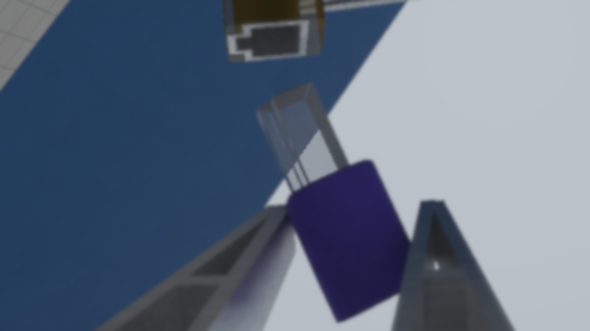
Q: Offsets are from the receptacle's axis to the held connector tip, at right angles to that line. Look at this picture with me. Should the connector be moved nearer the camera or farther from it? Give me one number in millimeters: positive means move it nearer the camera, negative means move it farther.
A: +13.1 mm
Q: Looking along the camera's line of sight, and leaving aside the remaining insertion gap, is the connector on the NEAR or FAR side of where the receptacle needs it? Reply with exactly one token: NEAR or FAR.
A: FAR
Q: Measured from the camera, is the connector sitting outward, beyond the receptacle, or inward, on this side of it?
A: Outward
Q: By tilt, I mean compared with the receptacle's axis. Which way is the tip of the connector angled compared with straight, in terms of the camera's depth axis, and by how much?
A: Toward the camera, 4.9°
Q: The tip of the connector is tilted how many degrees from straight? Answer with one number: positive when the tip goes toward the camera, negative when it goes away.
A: +4.9°
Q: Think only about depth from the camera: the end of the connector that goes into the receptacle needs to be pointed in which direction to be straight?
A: Away from the camera
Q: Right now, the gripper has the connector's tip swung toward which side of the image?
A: Left
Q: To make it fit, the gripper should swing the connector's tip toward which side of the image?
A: Right
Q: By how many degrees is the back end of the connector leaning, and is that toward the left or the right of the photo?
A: 17.3°, toward the right.
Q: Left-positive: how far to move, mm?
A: 1.1 mm
